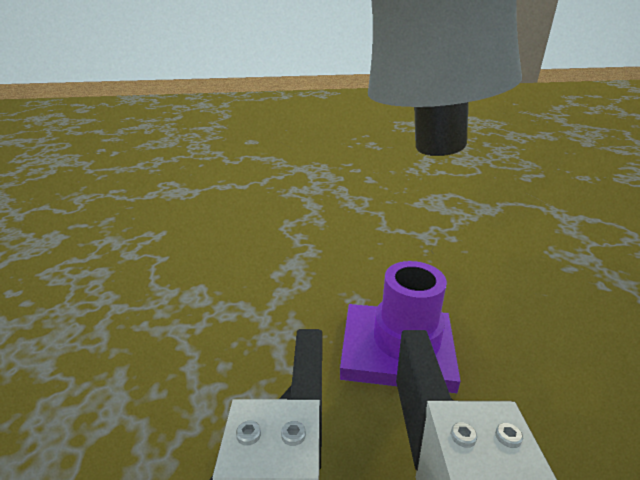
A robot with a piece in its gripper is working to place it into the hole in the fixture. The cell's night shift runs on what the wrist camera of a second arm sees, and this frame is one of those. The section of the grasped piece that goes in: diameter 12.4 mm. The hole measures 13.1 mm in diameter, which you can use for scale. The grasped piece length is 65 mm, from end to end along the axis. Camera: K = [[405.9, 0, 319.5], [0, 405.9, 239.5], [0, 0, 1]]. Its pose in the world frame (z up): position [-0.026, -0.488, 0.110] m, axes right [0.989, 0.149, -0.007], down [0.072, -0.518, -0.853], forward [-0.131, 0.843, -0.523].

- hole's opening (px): (415, 278)
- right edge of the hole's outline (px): (436, 281)
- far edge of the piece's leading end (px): (441, 137)
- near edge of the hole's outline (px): (413, 290)
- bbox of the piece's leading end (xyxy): [416, 137, 465, 156]
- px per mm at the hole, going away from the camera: 1.8
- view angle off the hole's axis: 54 degrees
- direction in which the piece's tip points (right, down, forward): [0.16, 0.82, 0.54]

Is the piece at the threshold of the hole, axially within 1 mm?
no
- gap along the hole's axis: 45.0 mm
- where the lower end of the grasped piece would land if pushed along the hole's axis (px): (419, 288)
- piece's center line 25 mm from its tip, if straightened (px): (457, 35)

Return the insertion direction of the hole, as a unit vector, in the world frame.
[0.00, 0.00, -1.00]

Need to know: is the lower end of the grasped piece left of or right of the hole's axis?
right

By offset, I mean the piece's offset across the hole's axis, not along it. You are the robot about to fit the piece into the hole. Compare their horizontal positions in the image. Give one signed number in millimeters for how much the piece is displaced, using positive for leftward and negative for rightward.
-1.6 mm

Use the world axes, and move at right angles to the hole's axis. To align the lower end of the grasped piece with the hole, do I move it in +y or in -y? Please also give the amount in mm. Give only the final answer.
+y, 5.0 mm

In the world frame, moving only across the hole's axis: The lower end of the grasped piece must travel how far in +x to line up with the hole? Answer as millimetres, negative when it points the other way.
-0.9

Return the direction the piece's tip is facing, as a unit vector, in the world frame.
[0.15, 0.06, -0.99]

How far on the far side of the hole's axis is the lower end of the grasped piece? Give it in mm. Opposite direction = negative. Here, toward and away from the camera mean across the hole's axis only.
-4.8

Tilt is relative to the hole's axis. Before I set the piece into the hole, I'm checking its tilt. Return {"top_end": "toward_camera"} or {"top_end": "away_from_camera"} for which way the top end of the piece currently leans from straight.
{"top_end": "toward_camera"}

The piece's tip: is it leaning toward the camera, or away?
away

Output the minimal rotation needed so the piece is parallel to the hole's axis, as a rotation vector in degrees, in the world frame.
[-3, 8, 0]

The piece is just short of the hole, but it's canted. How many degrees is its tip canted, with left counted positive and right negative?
-8°

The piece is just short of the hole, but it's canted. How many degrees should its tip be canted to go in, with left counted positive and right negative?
+8°
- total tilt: 9 degrees
